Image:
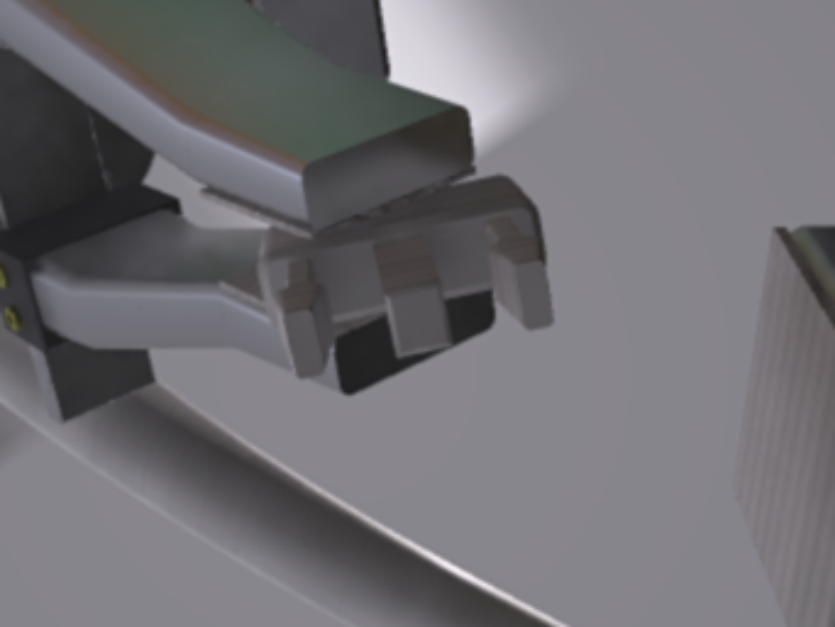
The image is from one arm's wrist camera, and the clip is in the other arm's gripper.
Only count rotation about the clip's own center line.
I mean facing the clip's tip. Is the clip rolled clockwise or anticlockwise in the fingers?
anticlockwise

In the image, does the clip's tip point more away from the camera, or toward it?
toward

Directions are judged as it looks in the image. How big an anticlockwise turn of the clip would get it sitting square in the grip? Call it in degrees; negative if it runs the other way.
-2

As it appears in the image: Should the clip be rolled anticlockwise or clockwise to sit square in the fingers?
clockwise

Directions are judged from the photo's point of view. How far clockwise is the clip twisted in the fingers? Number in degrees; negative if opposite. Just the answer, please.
-2
